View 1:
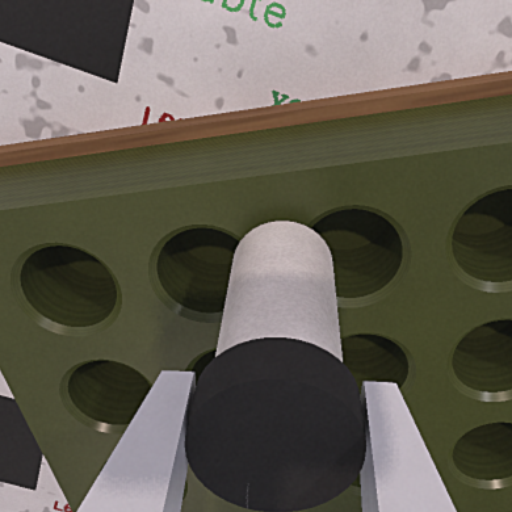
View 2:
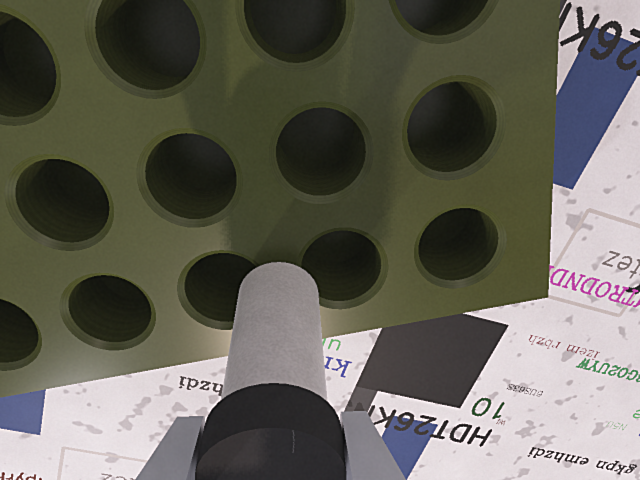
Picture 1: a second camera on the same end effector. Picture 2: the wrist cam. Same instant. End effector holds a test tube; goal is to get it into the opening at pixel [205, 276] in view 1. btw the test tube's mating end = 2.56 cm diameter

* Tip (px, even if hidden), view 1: [282, 265]
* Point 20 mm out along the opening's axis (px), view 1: [194, 318]
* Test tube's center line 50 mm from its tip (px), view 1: [277, 387]
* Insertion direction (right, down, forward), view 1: [0.04, -0.57, 0.82]
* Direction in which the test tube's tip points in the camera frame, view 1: [0.03, -0.53, 0.84]
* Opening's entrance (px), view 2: [341, 270]
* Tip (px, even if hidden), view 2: [278, 294]
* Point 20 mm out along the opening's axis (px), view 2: [349, 303]
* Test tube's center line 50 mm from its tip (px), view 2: [274, 415]
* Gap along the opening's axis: 4 mm
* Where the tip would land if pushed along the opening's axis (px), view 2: [279, 288]
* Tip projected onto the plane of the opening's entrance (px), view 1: [283, 258]
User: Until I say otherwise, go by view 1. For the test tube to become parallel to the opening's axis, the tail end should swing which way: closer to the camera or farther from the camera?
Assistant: Farther
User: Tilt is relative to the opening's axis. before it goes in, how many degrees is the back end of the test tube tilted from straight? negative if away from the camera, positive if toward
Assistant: +2°
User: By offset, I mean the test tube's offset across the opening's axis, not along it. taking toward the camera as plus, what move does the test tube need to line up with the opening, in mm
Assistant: -9 mm
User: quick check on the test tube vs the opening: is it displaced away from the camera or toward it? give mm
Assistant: toward the camera, 9 mm
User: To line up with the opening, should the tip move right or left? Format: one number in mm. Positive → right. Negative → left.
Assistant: -20
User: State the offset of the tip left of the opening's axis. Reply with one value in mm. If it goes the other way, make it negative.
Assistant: -20
